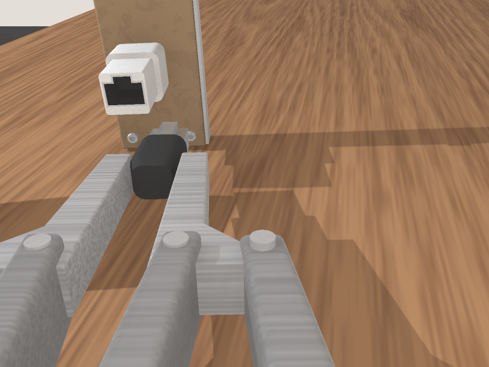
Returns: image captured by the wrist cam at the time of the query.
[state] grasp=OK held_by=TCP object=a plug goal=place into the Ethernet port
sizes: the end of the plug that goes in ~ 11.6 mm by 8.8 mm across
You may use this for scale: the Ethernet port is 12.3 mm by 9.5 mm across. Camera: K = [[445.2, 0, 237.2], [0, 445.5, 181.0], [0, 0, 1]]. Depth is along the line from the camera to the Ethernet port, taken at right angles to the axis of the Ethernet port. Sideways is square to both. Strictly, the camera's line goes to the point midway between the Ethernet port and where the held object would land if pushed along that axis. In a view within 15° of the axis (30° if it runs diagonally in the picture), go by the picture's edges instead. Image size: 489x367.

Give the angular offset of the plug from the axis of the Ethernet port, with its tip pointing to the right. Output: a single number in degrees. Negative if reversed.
2

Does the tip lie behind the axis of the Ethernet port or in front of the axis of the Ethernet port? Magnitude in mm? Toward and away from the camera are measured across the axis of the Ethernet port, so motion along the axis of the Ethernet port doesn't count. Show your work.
Tip at (171, 137), Ethernet port at (124, 94)
Gap along the axis ≈ 3.3 mm
Pushed straight in, it lands at (172, 132)
Its miss has a component of 13.7 px away from the viewer
Scale that way ≈ 2.7 px/mm
Offset = 13.7 / 2.7 = 5.1 mm
Answer: 5.1 mm behind

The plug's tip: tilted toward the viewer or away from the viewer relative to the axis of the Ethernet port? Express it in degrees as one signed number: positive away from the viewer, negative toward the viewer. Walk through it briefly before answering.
Tip at (171, 137)
30 mm back along its center line: (156, 173)
If it were straight, that would be at (156, 183)
The difference has a component of 9.1 px toward the viewer
At about 3.05 px/mm, that's 9.1 / 3.05 = 3.0 mm
Its tail end leans asin(3.0 / 30) = 6° that way, so its tip points away from the viewer
Answer: 6

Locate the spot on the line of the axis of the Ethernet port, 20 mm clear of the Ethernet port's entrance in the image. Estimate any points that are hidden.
(108, 118)

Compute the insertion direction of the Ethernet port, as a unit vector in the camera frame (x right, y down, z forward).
[0.01, -0.52, 0.85]
